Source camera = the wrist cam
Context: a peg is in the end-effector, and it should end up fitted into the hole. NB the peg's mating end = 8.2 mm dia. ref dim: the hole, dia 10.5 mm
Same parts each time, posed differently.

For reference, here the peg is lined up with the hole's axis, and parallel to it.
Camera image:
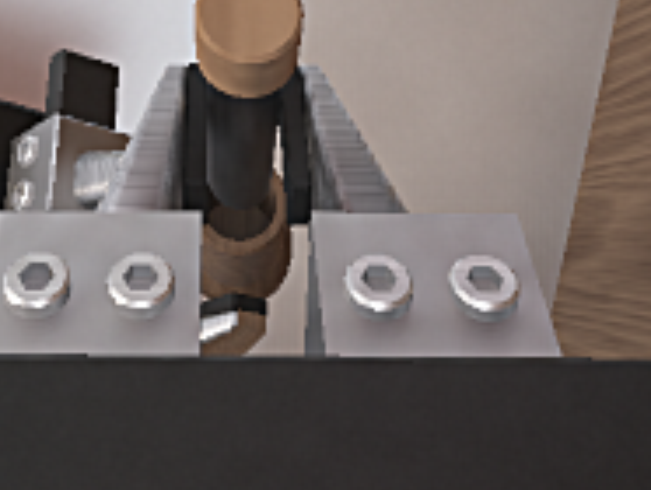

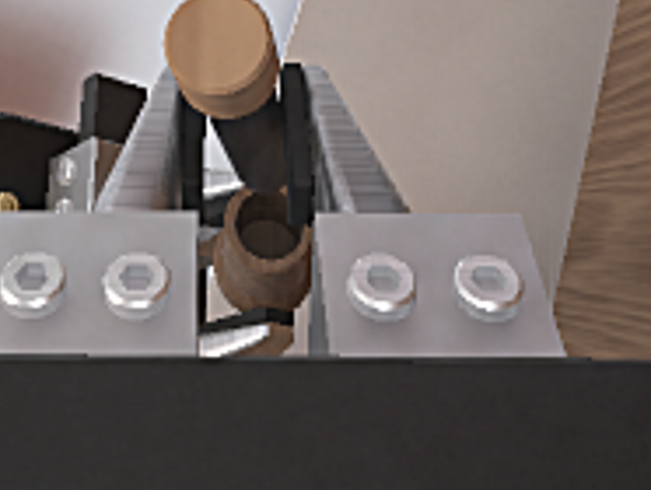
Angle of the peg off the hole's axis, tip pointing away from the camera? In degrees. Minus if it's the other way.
6.8
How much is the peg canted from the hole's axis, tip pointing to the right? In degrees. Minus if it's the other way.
6.8
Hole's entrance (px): (269, 224)
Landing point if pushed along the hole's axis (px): (258, 223)

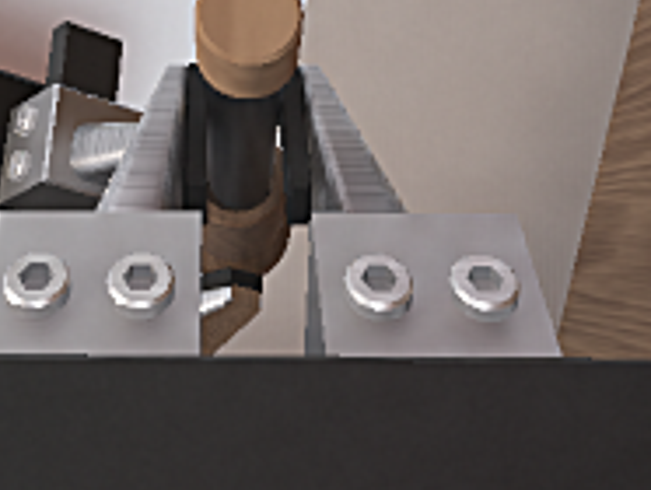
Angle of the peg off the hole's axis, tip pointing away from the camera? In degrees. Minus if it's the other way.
0.3
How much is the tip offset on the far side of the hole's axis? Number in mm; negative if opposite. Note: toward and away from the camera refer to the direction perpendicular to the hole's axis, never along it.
-1.3
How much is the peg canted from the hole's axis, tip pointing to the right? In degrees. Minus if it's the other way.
0.0
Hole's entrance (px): (236, 172)
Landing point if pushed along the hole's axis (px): (239, 183)
